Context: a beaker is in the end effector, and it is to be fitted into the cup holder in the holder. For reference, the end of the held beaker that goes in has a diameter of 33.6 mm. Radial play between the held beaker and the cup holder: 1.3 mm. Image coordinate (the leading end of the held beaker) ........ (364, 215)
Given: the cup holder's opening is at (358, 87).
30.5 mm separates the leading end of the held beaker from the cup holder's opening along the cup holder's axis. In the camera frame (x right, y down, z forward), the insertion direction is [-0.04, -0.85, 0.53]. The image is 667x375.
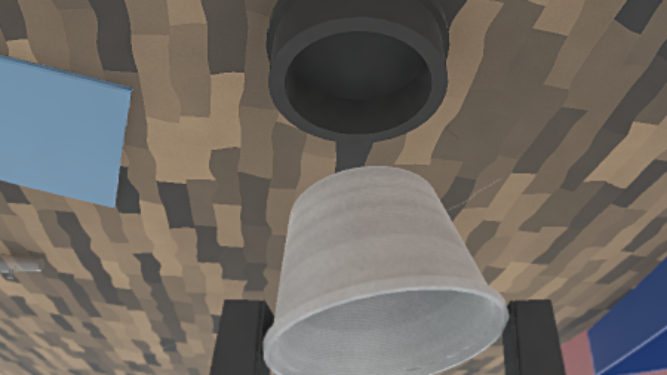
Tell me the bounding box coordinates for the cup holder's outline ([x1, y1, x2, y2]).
[284, 31, 431, 134]
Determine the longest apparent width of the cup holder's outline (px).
147
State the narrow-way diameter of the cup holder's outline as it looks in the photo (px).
102
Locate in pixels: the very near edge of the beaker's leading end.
(362, 166)
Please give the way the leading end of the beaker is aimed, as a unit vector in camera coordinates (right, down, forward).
[-0.17, -0.79, 0.60]
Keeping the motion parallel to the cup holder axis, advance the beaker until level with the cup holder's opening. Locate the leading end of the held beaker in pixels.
(362, 113)
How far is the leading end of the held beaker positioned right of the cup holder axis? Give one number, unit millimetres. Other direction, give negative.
0.9
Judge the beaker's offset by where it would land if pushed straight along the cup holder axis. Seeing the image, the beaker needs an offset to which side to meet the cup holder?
The left
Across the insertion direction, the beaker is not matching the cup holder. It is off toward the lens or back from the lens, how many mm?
Back from the lens, 9.7 mm.
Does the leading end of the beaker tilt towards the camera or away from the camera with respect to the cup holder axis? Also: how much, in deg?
5 degrees away
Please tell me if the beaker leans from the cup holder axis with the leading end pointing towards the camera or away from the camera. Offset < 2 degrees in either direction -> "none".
Away
